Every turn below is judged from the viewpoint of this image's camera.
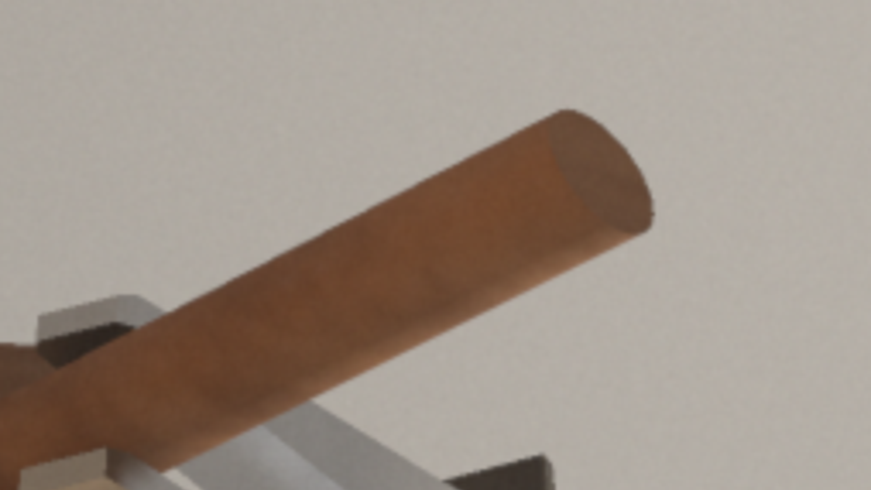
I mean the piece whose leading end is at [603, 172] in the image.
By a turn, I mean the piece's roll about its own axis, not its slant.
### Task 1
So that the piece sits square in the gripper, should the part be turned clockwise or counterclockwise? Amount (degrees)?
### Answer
Clockwise, 18°

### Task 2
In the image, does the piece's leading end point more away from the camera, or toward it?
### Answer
Toward

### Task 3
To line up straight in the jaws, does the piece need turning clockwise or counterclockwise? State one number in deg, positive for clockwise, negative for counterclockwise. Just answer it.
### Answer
18
